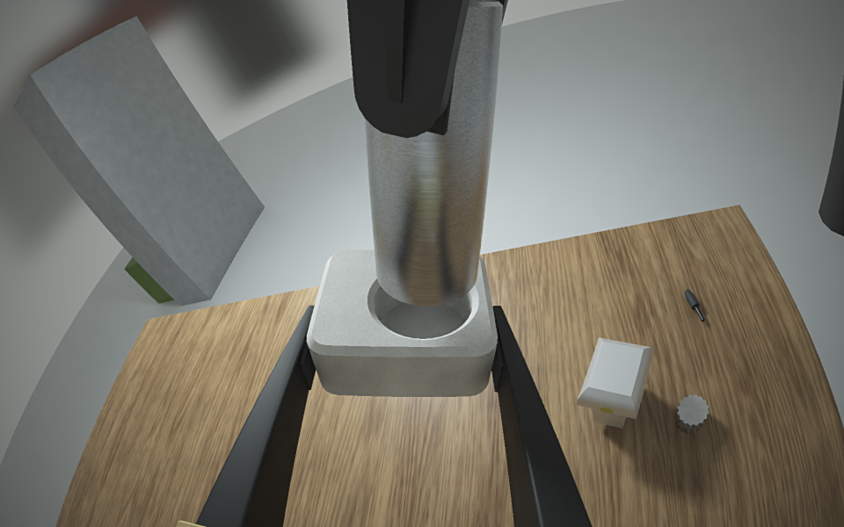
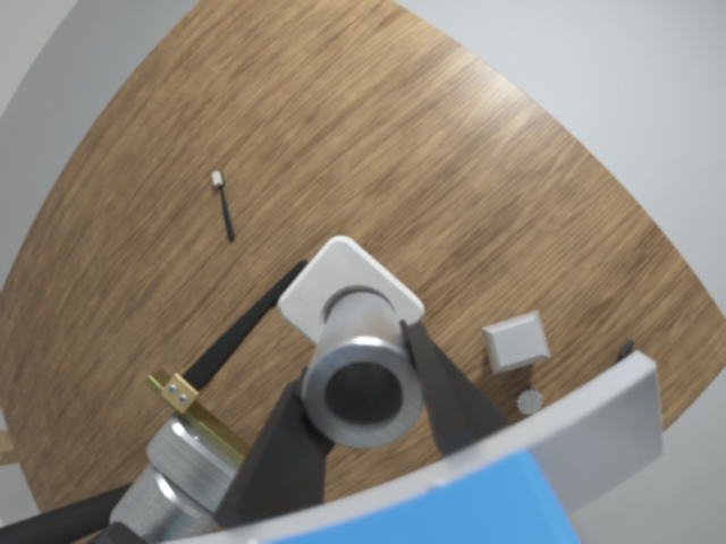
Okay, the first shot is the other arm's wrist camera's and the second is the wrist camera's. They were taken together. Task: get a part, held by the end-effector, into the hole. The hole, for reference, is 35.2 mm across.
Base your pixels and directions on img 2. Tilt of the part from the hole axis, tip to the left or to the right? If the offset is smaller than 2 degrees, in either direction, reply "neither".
neither
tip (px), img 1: (426, 270)
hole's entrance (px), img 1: (423, 296)
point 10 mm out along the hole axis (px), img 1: (423, 275)
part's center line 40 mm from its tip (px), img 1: (428, 161)
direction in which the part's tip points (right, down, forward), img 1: [-0.01, 0.76, 0.65]
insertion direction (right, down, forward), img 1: [0.00, 0.77, 0.64]
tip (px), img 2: (362, 326)
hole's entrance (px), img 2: (358, 323)
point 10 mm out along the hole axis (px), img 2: (358, 327)
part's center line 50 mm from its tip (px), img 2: (362, 359)
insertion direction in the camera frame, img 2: [0.00, -0.08, 1.00]
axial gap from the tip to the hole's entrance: 10.8 mm
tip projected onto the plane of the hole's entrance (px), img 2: (362, 322)
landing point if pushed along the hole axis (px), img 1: (426, 293)
